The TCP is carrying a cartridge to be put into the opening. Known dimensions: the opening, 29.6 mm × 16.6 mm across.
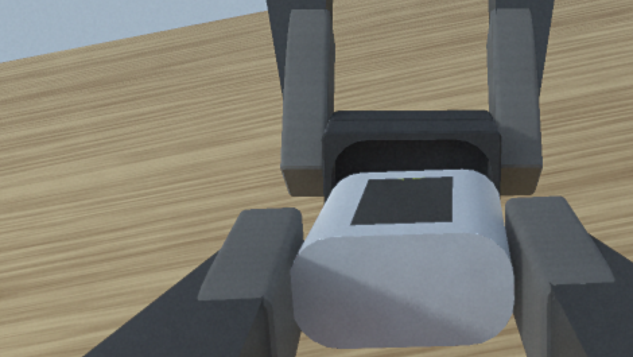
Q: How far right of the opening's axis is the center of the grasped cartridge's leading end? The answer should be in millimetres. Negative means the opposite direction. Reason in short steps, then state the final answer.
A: Leading end at (414, 216), opening at (412, 184)
Gap along the axis ≈ 22.7 mm
Pushed straight in, it lands at (413, 182)
Its miss has a component of 1.8 px right
Scale that way ≈ 5.43 px/mm
Offset = 1.8 / 5.43 = 0.3 mm
Final answer: 0.3
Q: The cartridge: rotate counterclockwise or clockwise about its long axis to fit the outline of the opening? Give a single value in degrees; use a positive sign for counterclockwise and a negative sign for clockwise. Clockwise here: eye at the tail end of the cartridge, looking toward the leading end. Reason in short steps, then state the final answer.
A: Across its leading end, its midline runs from (328, 219) to (500, 213)
Matched to the opening, that would run from (328, 215) to (500, 216)
So it's rolled about 2° counterclockwise
Final answer: -2
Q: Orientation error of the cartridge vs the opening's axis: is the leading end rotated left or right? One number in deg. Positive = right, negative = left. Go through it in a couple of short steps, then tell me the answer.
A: Leading end at (414, 216)
30 mm back along its center line: (404, 275)
If it were straight, that would be at (415, 279)
The difference has a component of 11.0 px left
At about 7.66 px/mm, that's 11.0 / 7.66 = 1.4 mm
Its tail end leans asin(1.4 / 30) = 3° that way, so its leading end points right
Final answer: 3
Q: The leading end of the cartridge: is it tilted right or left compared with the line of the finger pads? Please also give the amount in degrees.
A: right, 4°
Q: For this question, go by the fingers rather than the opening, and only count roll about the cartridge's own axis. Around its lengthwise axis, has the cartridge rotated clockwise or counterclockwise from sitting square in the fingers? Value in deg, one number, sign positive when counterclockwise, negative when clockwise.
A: 0
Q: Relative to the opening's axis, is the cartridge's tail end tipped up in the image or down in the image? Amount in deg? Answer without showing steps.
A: up, 1°
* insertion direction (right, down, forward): [-0.01, -0.32, 0.95]
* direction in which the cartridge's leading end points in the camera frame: [0.03, -0.30, 0.95]
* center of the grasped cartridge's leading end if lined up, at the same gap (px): (412, 218)
